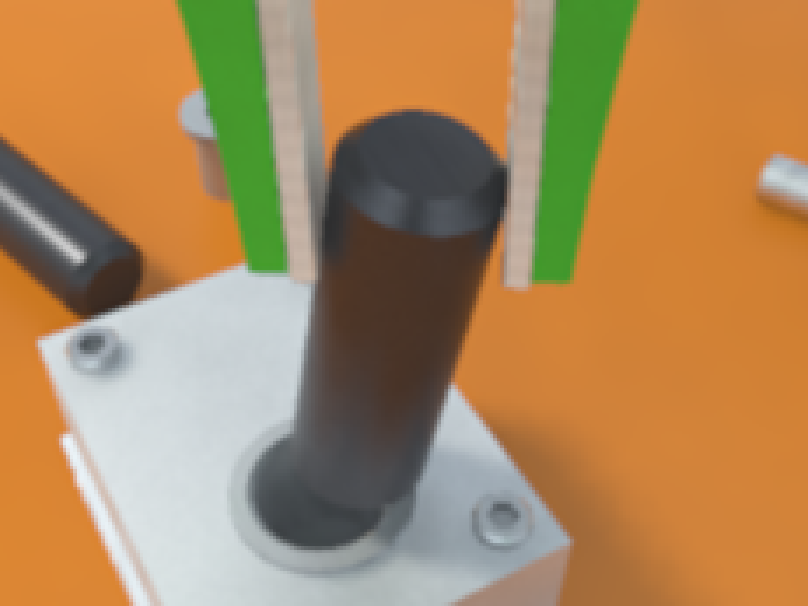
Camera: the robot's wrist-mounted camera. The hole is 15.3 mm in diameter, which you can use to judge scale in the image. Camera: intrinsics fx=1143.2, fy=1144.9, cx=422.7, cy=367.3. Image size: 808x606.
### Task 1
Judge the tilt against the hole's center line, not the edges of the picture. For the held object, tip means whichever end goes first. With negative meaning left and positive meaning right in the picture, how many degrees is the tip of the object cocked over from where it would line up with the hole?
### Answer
-9°
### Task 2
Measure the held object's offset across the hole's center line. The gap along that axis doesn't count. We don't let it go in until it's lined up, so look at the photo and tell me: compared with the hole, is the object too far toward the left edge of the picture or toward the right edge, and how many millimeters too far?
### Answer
Toward the right edge, 3.9 mm
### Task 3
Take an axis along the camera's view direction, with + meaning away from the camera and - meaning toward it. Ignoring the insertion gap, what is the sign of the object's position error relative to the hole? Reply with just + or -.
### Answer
+
